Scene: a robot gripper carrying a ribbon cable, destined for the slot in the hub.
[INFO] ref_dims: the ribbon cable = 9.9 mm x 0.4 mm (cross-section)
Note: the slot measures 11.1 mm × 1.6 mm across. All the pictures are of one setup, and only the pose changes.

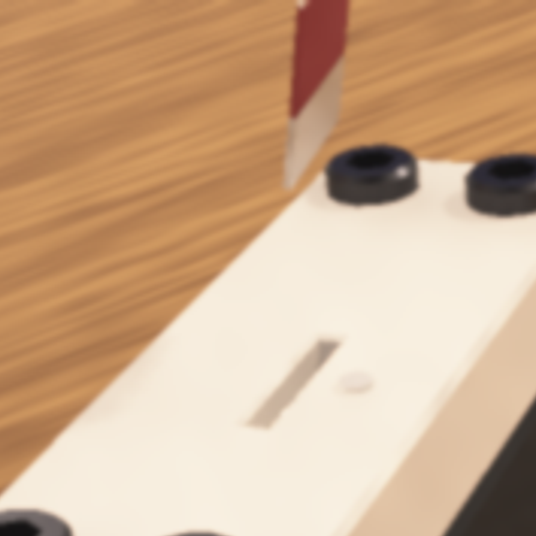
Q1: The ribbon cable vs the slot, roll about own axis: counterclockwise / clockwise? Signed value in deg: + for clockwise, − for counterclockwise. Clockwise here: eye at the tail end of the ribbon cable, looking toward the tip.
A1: -6.8
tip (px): [312, 153]
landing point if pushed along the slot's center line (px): [331, 333]
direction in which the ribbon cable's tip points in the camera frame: [-0.10, 0.76, 0.64]

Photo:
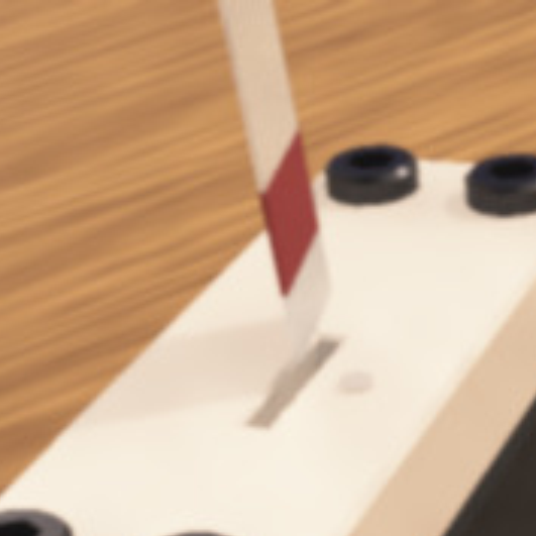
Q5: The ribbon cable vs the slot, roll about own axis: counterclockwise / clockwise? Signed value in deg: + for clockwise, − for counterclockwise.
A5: -12.7
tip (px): [314, 325]
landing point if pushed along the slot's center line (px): [317, 345]
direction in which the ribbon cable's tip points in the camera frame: [0.18, 0.81, 0.56]

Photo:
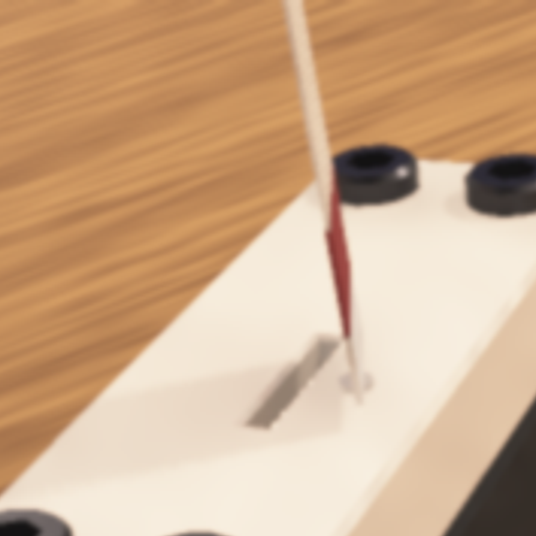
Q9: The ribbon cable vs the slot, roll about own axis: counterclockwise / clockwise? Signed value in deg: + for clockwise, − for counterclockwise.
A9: -22.3
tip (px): [359, 367]
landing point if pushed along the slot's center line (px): [361, 385]
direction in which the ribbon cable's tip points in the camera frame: [0.16, 0.81, 0.57]

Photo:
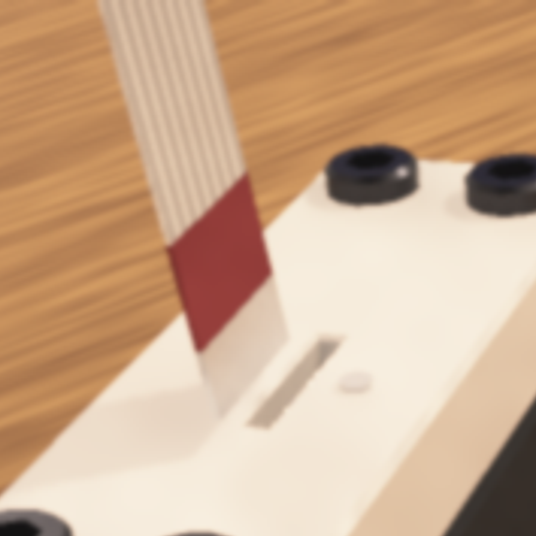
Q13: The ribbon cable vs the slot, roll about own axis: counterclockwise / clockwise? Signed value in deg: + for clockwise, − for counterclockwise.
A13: -1.1
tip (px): [253, 378]
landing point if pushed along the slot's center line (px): [257, 407]
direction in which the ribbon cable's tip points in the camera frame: [0.21, 0.81, 0.55]

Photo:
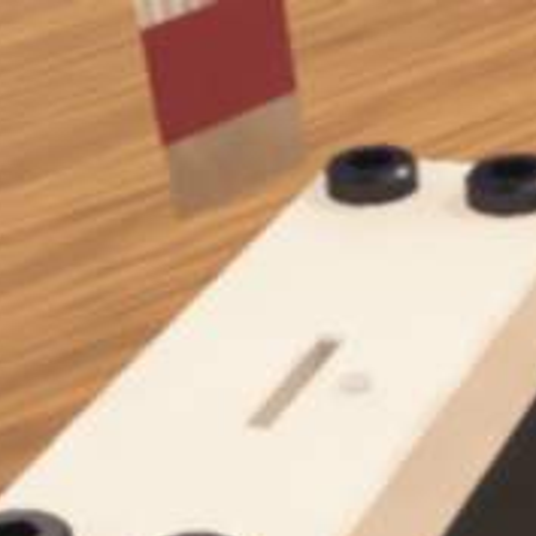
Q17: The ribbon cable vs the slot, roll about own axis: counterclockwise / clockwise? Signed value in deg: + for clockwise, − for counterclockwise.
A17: +20.0
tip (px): [243, 191]
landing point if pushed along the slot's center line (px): [267, 375]
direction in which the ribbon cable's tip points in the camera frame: [0.13, 0.84, 0.54]

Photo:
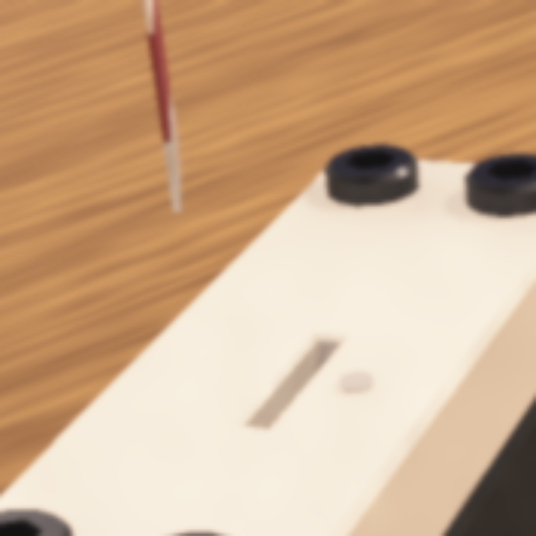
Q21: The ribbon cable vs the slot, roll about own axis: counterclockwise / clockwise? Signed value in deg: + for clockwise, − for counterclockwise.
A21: -26.4
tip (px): [176, 178]
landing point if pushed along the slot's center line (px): [197, 317]
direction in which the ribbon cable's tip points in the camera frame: [0.08, 0.80, 0.60]

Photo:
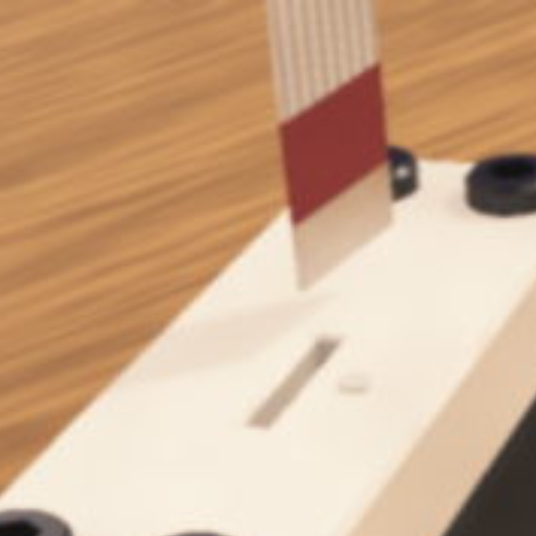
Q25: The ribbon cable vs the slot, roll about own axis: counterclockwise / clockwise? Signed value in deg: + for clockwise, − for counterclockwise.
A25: +10.6
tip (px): [347, 256]
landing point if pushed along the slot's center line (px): [352, 312]
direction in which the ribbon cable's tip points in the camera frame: [0.08, 0.79, 0.61]

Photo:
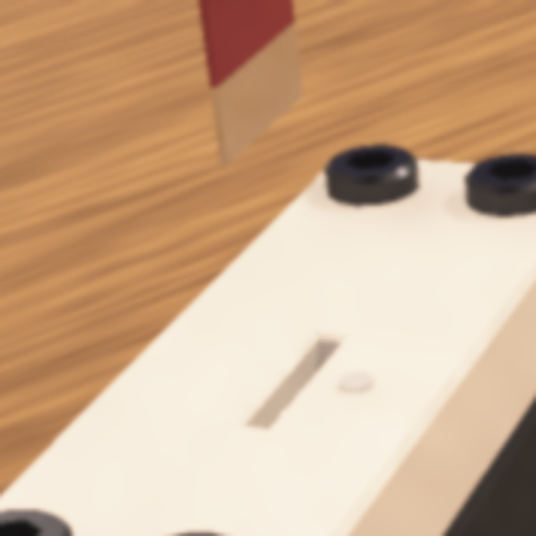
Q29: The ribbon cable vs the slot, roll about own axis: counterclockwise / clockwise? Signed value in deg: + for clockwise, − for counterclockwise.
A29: 0.0
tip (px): [262, 129]
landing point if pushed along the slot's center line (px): [293, 379]
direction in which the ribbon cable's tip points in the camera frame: [0.08, 0.80, 0.60]
